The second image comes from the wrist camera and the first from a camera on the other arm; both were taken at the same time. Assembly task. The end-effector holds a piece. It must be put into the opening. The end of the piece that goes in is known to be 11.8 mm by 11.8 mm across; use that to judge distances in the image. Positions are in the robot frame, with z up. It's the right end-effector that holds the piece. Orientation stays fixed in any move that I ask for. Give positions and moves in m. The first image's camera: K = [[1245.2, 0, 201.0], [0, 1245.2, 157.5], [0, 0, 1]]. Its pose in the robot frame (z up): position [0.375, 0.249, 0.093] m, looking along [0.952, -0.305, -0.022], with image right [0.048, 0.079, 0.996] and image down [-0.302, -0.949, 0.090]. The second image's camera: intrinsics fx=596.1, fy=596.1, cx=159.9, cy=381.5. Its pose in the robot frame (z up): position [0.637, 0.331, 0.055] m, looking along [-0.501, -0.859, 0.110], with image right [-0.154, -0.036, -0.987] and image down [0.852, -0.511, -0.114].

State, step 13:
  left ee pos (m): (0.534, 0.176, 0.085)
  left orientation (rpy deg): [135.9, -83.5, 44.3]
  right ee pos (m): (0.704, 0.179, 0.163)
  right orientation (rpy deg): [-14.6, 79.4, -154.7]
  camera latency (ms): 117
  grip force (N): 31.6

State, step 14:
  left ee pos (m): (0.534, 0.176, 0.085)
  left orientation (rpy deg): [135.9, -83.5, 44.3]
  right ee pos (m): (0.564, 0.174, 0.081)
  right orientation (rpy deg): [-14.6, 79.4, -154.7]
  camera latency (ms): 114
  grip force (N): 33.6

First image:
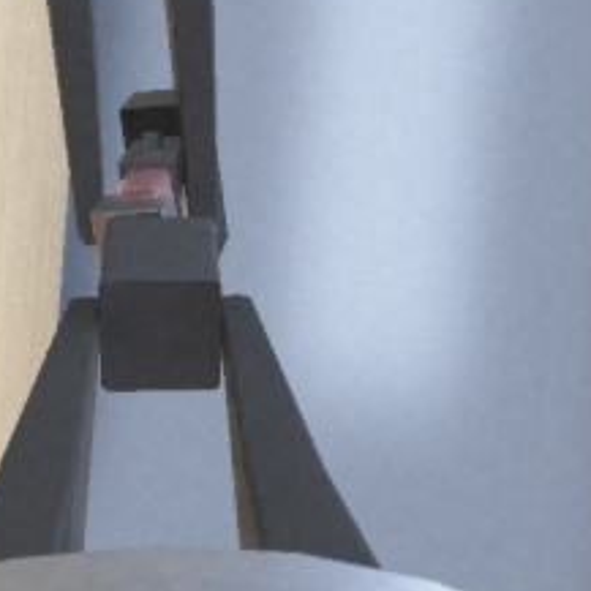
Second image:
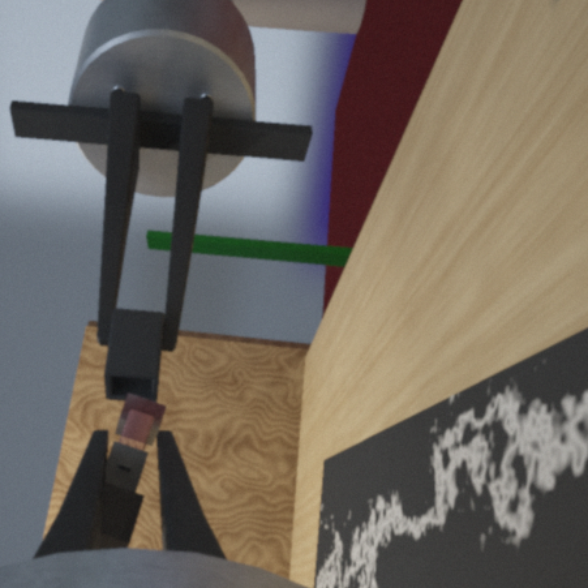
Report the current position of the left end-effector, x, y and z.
(0.534, 0.176, 0.085)
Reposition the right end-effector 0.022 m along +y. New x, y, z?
(0.564, 0.196, 0.081)
